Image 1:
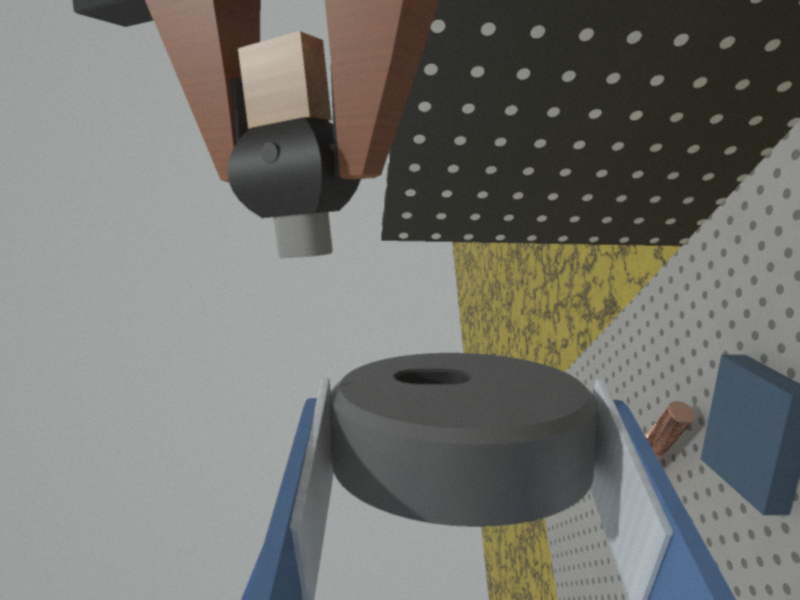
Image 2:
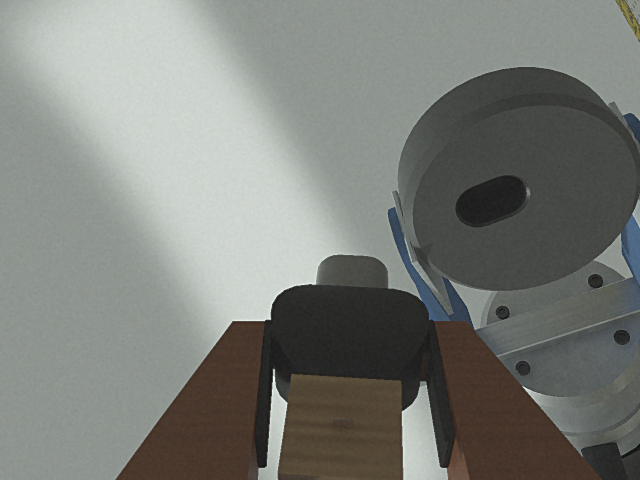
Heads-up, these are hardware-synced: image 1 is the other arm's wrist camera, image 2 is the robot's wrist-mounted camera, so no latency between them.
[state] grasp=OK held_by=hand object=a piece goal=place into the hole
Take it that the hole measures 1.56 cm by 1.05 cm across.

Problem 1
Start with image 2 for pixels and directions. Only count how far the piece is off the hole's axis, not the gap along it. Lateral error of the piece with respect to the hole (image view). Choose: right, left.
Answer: Left
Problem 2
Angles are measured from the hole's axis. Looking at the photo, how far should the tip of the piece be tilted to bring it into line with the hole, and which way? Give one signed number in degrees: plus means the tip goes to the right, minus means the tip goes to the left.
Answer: -5°
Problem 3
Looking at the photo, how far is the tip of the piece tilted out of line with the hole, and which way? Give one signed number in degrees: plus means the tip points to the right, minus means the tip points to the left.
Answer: 5°
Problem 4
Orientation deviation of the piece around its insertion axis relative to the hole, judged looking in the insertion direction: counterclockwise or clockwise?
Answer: clockwise
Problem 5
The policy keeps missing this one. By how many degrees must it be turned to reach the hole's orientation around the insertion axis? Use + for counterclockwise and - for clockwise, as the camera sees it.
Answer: 26°
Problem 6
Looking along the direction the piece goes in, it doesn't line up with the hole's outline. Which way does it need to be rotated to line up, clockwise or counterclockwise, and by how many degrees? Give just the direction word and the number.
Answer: counterclockwise 26
